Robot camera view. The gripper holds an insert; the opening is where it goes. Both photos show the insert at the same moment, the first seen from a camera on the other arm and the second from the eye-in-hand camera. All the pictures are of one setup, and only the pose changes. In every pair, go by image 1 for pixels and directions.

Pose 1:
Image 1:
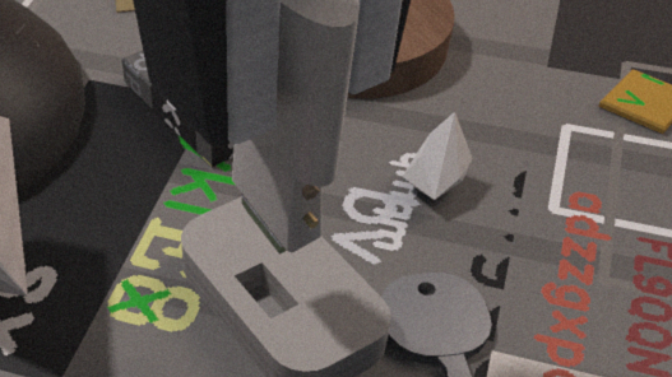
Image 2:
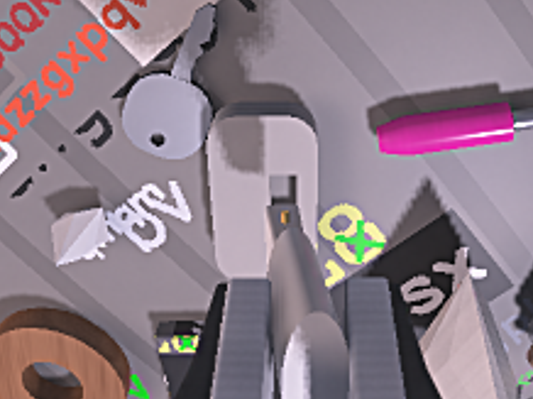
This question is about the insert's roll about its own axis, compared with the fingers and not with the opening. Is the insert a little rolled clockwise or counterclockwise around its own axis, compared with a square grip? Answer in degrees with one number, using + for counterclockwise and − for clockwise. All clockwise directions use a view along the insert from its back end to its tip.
1

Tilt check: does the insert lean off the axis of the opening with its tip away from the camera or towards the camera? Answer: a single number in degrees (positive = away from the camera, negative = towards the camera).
12

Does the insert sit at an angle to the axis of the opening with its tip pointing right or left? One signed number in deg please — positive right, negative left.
0

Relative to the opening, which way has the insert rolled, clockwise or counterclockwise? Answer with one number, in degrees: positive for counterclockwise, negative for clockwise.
0

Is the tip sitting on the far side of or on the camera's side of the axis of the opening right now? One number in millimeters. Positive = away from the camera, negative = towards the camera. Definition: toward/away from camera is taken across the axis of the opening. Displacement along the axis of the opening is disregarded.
-1

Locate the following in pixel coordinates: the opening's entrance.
[266, 289]

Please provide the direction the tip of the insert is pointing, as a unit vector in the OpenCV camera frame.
[0.05, 0.40, 0.91]

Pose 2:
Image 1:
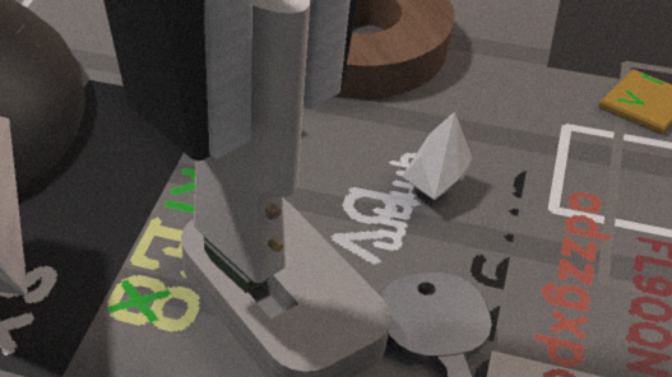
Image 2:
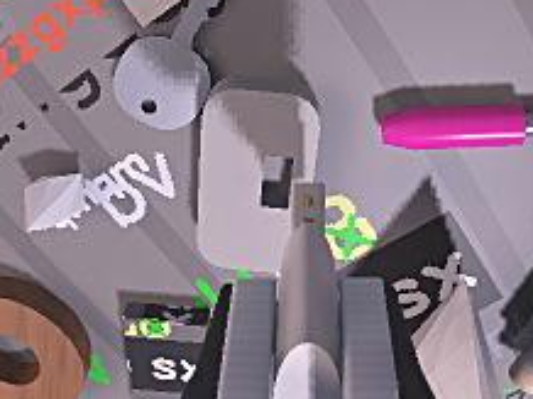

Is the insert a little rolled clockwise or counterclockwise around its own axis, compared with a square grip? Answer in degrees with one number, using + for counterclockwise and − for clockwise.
0

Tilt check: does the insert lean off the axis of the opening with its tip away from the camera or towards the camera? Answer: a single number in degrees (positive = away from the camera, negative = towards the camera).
0

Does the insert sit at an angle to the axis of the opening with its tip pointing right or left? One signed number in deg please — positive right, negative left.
0

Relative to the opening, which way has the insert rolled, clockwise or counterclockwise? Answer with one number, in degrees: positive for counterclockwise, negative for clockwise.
6

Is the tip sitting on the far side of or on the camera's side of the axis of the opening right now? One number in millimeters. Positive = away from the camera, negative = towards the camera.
-5

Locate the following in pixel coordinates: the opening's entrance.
[266, 289]

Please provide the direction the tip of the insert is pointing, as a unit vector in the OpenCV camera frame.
[0.03, 0.59, 0.81]
